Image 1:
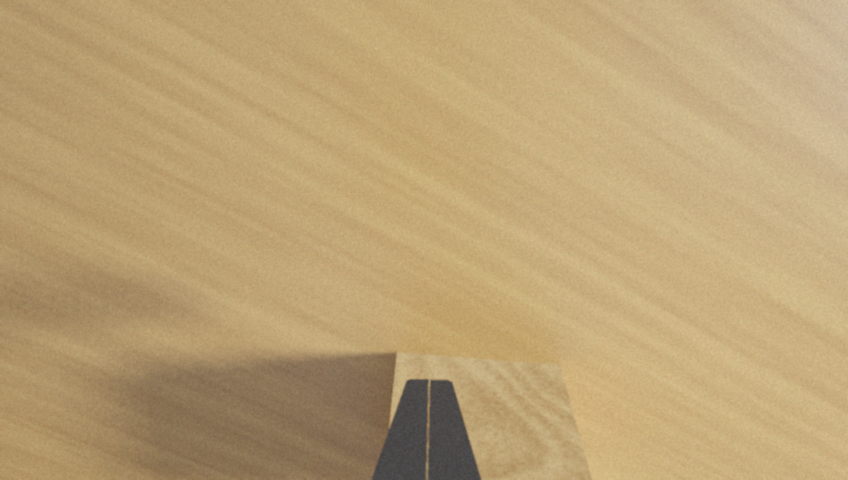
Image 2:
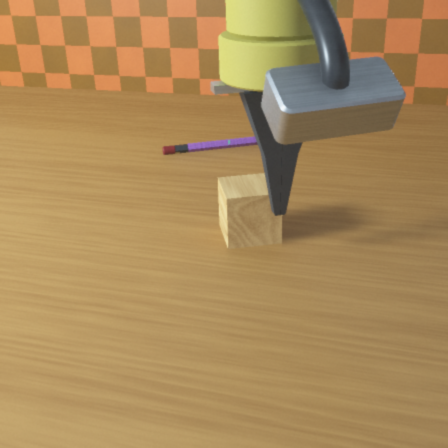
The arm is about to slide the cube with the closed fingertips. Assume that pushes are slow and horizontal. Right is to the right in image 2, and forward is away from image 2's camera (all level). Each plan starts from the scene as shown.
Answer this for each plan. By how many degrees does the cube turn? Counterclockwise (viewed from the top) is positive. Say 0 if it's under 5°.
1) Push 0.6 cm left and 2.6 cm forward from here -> 12
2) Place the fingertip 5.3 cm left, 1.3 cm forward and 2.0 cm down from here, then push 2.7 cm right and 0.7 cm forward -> 24
